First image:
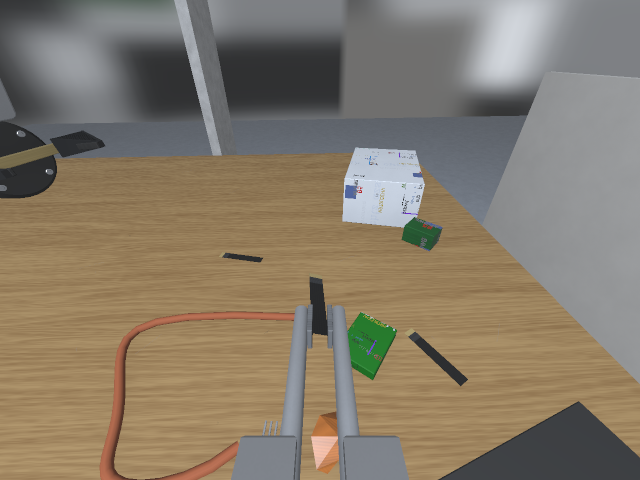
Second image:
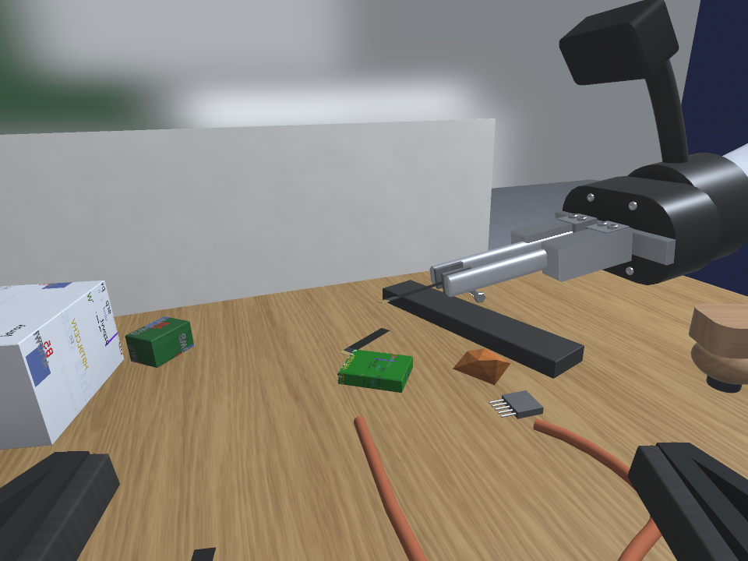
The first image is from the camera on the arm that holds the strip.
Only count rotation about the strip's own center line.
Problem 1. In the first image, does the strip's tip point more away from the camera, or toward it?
away
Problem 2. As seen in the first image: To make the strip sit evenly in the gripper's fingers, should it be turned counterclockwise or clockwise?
counterclockwise
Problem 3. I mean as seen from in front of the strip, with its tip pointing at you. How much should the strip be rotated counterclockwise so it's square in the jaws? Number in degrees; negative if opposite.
-16
